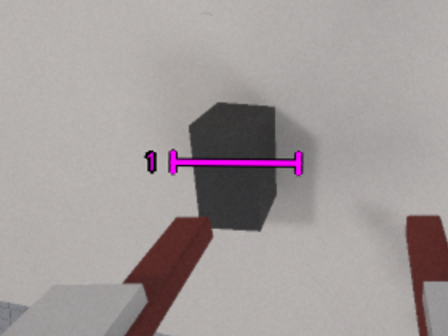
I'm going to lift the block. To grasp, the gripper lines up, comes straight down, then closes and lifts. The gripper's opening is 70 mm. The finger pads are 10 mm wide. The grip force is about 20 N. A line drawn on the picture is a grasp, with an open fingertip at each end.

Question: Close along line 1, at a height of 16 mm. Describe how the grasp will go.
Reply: It's held firmly, and lifts cleanly.
